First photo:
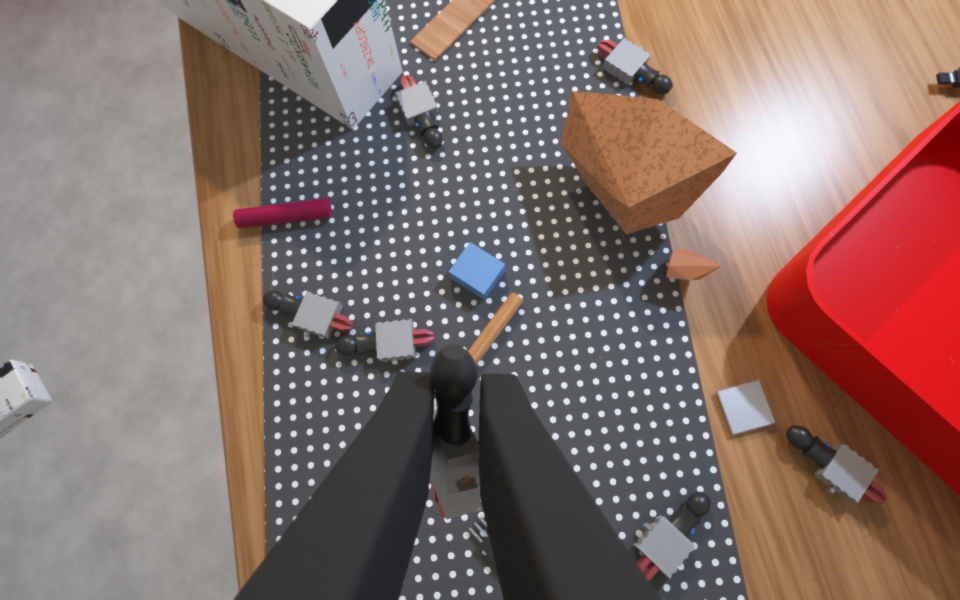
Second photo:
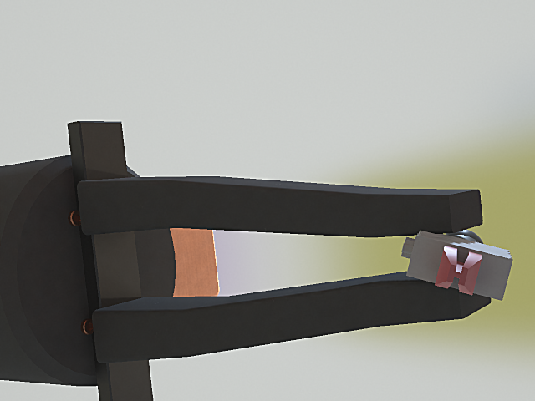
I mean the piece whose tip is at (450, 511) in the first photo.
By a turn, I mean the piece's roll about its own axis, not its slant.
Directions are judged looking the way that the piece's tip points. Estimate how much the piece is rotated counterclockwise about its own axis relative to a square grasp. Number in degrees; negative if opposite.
19
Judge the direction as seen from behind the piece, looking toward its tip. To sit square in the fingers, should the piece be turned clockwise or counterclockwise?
clockwise
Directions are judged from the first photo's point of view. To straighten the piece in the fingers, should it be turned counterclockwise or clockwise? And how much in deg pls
clockwise, 19°
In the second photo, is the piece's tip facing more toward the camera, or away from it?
toward
